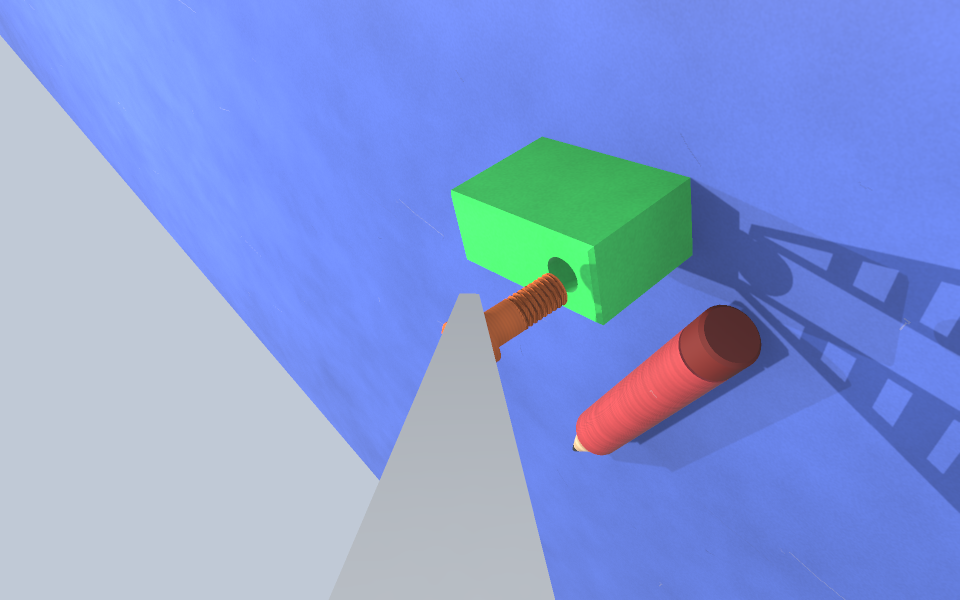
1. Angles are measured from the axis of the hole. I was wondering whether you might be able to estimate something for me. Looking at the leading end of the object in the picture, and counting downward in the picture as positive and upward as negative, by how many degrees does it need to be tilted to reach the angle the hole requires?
-3.1°
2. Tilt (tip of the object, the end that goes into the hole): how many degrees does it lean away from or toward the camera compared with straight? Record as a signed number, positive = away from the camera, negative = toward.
-6.5°
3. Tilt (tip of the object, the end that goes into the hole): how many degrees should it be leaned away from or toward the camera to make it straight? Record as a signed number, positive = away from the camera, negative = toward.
6.5°
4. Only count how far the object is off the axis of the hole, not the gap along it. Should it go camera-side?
No.
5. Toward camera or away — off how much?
8 mm toward the camera.
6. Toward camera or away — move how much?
8 mm away from the camera.
